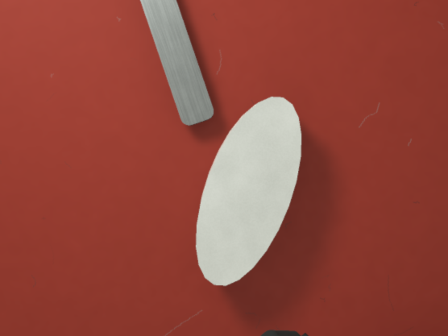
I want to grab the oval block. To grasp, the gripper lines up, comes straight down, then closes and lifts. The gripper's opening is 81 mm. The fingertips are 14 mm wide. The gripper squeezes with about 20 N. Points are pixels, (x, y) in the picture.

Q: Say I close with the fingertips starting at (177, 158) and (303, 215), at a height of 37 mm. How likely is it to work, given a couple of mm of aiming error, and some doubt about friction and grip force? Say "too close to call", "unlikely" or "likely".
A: unlikely
